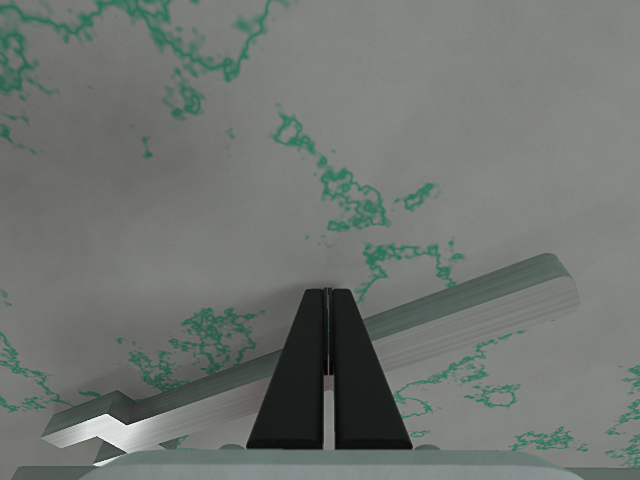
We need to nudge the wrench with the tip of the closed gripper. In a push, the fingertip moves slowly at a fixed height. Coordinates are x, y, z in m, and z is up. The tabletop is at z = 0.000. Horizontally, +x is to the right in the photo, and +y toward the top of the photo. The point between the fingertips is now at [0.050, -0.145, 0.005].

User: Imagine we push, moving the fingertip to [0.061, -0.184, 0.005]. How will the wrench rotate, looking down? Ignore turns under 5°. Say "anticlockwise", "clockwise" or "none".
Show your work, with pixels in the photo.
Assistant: The push goes from [327, 294] to [356, 366].
In the photo, it goes mostly down.
The center of mass is at [251, 387].
The push's line passes right of the center of mass.
Pushing down, right of the center of mass, turns it clockwise.
Answer: clockwise

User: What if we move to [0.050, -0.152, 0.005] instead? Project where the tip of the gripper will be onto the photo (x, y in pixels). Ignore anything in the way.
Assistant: [327, 307]
